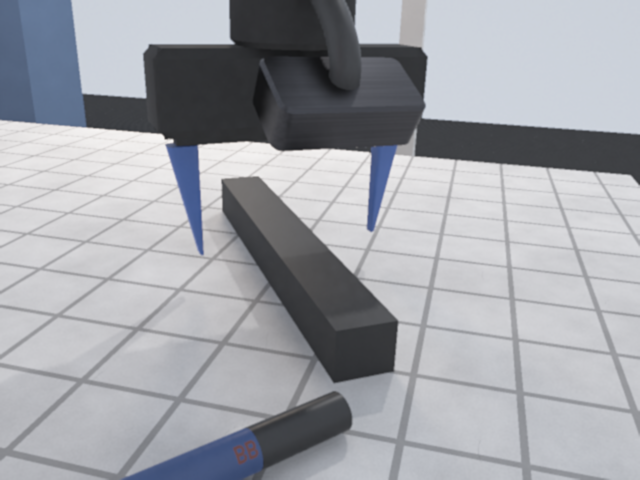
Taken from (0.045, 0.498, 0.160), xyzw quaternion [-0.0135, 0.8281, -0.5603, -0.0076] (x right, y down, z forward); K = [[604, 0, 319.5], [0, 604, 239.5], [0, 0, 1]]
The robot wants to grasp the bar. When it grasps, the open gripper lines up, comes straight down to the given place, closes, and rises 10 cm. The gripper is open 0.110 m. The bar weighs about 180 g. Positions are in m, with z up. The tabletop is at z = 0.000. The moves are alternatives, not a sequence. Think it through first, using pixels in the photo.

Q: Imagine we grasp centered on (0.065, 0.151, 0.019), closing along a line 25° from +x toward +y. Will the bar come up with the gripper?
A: Open fingertips: (202, 253) and (368, 230)
Their height above the table: 0.019 m
Way in: clear.
The fingers overlap it by 0.008 m from their tips.
Width at the pads: 0.030 m
Once gripped, the pads press on it head-on.
Weight: about 180 g
Center of mass: (285, 250), 0.001 m horizontally from the middle of where it's gripped
The pads can hold that.
Answer: Yes

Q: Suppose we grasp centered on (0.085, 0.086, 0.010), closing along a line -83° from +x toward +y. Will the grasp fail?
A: Open fingertips: (266, 195) and (271, 247)
Their height above the table: 0.010 m
Way in: a finger hits the bar at (276, 224).
Answer: Yes

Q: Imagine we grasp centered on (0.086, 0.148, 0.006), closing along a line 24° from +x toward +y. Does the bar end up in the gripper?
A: Open fingertips: (169, 270) and (336, 247)
Their height above the table: 0.006 m
Way in: clear.
The fingers overlap it by 0.021 m from their tips.
Width at the pads: 0.030 m
Once gripped, the pads press on it head-on.
Weight: about 180 g
Center of mass: (285, 250), 0.011 m horizontally from the middle of where it's gripped
The pads can hold that.
Answer: Yes

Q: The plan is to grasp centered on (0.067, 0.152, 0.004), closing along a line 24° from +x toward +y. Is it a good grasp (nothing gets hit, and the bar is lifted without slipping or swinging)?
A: Open fingertips: (198, 277) and (364, 253)
Their height above the table: 0.004 m
Way in: clear.
The fingers overlap it by 0.023 m from their tips.
Width at the pads: 0.030 m
Once gripped, the pads press on it head-on.
Weight: about 180 g
Center of mass: (285, 250), 0.000 m horizontally from the middle of where it's gripped
The pads can hold that.
Answer: Yes.

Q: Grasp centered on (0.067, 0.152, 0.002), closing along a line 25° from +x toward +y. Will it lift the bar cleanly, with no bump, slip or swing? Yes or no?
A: Open fingertips: (199, 280) and (363, 254)
Their height above the table: 0.002 m
Way in: clear.
The fingers overlap it by 0.025 m from their tips.
Width at the pads: 0.030 m
Once gripped, the pads press on it head-on.
Weight: about 180 g
Center of mass: (285, 250), 0.000 m horizontally from the middle of where it's gripped
The pads can hold that.
Answer: Yes

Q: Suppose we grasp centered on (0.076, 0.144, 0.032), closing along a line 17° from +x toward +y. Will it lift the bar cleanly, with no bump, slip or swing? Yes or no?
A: Open fingertips: (184, 224) and (357, 211)
Their height above the table: 0.032 m
Way in: clear.
Between the pads: nothing. They close 0.005 m short of it.
Answer: No
